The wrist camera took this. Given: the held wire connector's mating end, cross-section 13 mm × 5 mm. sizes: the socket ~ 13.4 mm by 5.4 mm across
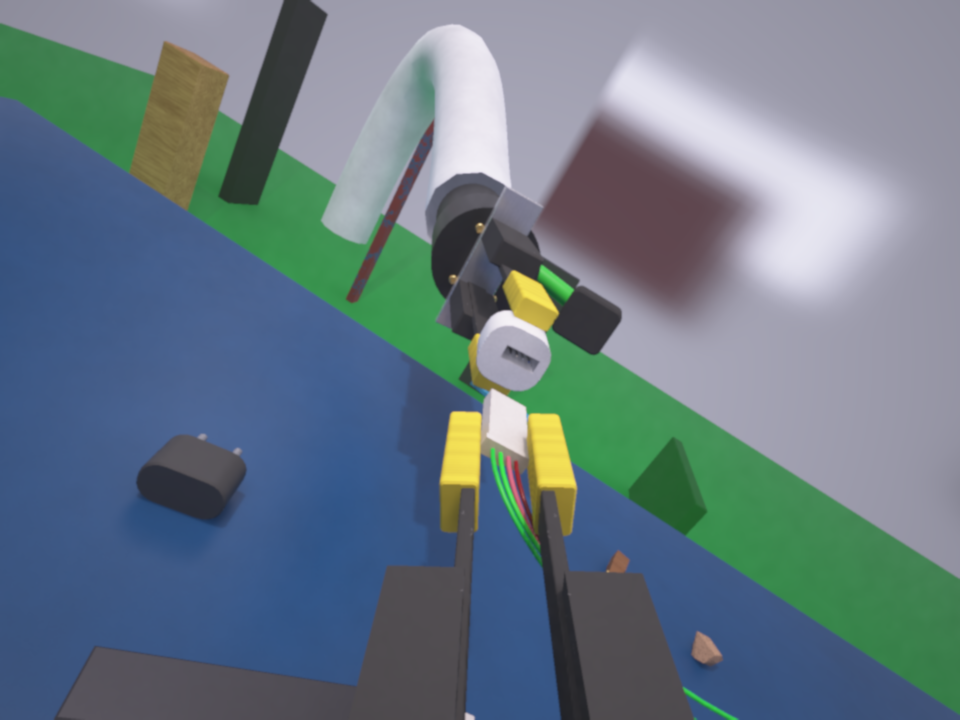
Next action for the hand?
Roll the held wire connector 3 degrees counterclockwise, as seen from its tail end. Shift the held wire connector 6.6 mm right and 7.5 mm to the near side. Then slide it straight in.
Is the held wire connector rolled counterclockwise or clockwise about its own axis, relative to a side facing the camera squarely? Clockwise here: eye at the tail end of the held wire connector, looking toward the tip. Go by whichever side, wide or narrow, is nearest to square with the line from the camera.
clockwise
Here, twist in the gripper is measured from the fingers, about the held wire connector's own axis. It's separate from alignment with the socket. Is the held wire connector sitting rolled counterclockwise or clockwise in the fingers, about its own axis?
clockwise
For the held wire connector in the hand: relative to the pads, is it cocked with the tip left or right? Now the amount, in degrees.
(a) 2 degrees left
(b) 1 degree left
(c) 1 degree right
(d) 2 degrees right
d
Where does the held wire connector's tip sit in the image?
[504, 403]
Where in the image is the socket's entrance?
[520, 359]
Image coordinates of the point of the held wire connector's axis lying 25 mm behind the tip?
[504, 445]
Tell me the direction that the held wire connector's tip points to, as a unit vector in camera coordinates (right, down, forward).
[0.05, -0.40, 0.91]
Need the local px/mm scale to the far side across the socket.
2.6
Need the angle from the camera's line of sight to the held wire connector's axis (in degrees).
29 degrees
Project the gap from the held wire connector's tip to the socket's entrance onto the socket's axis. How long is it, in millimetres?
17.8 mm
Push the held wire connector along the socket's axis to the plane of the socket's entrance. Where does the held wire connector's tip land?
[503, 379]
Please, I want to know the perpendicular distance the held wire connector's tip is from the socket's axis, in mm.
10.0 mm
